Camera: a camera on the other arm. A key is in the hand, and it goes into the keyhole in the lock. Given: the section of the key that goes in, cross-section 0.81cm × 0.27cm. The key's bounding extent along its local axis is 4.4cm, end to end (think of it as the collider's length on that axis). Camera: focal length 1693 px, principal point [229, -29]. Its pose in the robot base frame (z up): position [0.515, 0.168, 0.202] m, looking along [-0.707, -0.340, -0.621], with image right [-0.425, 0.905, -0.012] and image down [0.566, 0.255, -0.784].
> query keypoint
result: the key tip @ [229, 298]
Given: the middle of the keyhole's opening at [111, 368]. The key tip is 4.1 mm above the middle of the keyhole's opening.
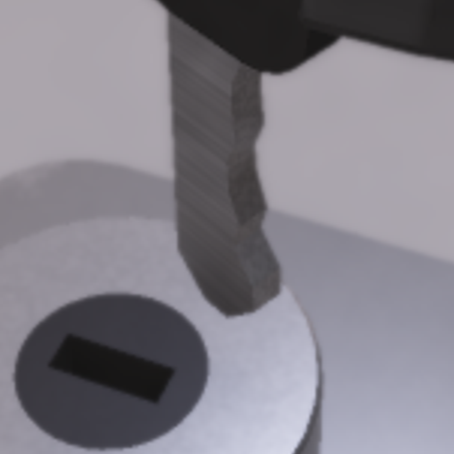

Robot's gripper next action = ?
Turn the key 25° anticlockwise, as seen from its top. Move the key 8.7 mm to the left and 2.3 mm nearer to the camera. Then push it straight in.
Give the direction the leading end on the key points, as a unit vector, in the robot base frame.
[0.00, 0.00, -1.00]
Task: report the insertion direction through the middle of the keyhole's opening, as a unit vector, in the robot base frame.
[0.00, 0.00, -1.00]
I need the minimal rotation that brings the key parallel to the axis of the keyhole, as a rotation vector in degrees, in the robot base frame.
[0, 0, 0]
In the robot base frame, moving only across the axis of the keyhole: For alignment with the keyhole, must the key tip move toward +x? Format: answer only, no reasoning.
yes
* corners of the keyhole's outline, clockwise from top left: [68, 333], [176, 369], [157, 404], [47, 367]
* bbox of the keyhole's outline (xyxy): [47, 333, 176, 404]
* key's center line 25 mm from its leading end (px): [224, 34]
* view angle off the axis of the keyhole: 39°
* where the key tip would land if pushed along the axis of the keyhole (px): [230, 335]
